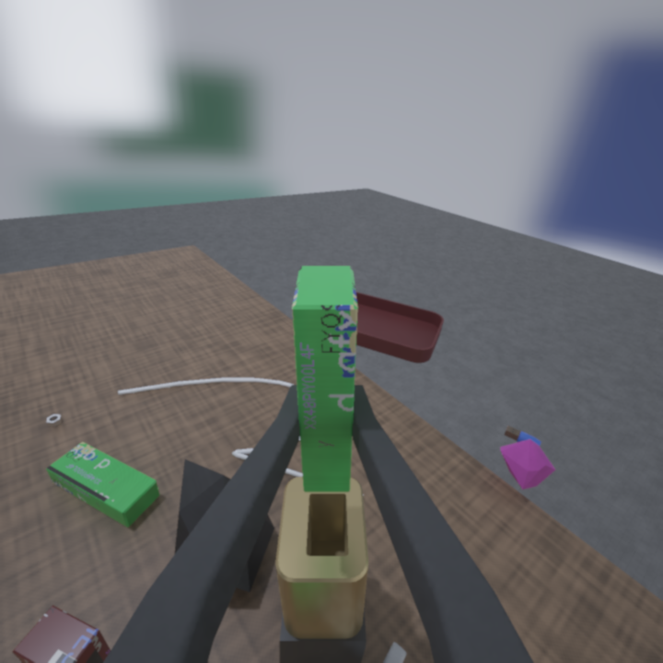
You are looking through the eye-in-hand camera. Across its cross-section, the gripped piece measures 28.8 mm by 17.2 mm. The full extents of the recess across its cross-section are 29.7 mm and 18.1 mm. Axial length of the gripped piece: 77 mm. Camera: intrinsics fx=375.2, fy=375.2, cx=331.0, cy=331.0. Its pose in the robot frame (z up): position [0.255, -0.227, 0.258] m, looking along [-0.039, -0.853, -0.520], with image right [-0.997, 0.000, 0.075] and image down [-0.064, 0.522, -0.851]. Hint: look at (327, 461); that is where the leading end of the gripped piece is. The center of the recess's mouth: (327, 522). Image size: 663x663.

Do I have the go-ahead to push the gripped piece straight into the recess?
Yes. It's lined up and straight, so push it straight in.
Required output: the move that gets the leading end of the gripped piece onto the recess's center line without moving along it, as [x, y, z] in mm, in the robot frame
[0.0, -0.1, 0.0]
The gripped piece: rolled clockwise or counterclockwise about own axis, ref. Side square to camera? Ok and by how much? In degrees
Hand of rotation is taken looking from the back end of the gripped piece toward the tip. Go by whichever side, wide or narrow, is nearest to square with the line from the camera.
1° clockwise
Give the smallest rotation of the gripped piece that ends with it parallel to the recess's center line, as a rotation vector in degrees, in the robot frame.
[0, 0, 0]
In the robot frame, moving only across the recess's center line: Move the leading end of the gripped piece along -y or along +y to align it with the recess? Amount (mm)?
0.1 mm -y
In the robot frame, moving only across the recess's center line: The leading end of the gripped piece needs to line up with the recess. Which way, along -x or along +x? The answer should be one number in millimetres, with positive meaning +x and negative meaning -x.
0.0
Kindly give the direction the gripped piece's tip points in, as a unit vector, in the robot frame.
[-0.08, 0.00, -1.00]
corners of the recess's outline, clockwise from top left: (309, 493), (346, 493), (348, 555), (305, 555)
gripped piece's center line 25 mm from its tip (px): (326, 415)
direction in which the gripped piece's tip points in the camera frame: [0.00, 0.85, 0.52]
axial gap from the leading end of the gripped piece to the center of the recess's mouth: 41.3 mm
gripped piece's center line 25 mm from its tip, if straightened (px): (326, 415)
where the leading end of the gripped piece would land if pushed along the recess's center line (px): (327, 522)
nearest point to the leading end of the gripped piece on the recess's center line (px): (327, 461)
